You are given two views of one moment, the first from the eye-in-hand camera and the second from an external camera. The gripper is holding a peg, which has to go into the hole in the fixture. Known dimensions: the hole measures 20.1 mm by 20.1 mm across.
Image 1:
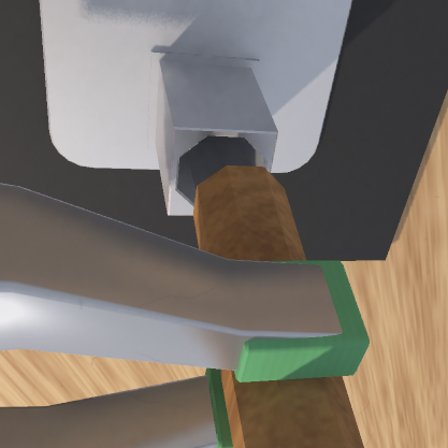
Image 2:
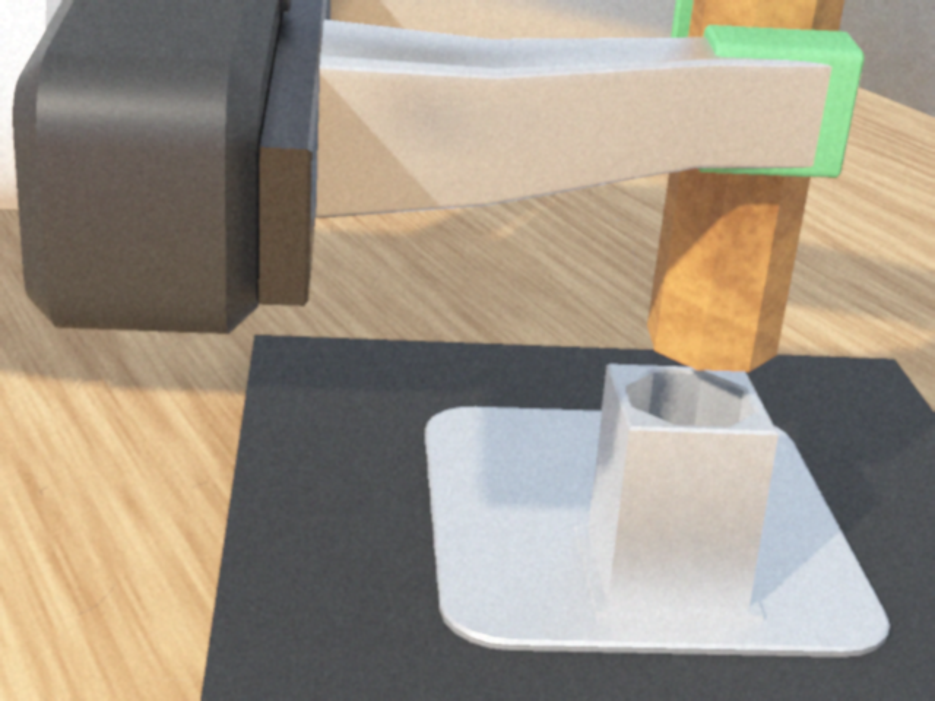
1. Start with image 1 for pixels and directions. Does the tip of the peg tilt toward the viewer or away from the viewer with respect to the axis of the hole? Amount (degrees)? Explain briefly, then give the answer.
If it were straight, the peg would be seen about 37° from end-on
It's seen about 42° from end-on
Its tail end leans 42 - 37 = 5° away from the viewer, so its tip points toward the viewer
=> Toward, 5°
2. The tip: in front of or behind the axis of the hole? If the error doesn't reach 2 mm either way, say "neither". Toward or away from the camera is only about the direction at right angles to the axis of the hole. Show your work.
Image 1: tip at (238, 201), hole at (221, 175)
Image 2: tip at (711, 339), hole at (689, 396)
Let g be the gap along the axis, d the offset away from image 1's camera, and s the offset to the right in image 1
s ≈ 2.1 mm
In image 1 it looks 6.4 mm out along the axis: 0.57 g + 0.82 d - 0.01 s = 6.4
In image 2 it looks 9.6 mm out along the axis: 0.91 g - 0.35 d + 0.24 s = 9.6
Solving: g = 10.3 mm, d = 0.7 mm
=> neither
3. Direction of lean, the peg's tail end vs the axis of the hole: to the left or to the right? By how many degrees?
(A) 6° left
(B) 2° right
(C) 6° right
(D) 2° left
D
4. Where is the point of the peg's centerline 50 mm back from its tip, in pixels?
(283, 386)
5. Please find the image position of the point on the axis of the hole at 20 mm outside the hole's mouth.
(236, 228)
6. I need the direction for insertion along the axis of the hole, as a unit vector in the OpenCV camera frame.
[-0.24, -0.70, 0.67]
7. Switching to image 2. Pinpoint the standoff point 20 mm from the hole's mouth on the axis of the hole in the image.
(705, 283)
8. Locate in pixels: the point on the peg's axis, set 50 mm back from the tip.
(761, 41)
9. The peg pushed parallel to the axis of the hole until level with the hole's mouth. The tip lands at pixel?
(703, 396)
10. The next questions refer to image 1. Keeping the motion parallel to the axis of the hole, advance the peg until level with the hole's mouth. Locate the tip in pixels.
(231, 175)
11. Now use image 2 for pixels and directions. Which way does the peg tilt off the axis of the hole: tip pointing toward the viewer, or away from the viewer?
Away
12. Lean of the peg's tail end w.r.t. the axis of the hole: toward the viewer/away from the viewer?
Toward
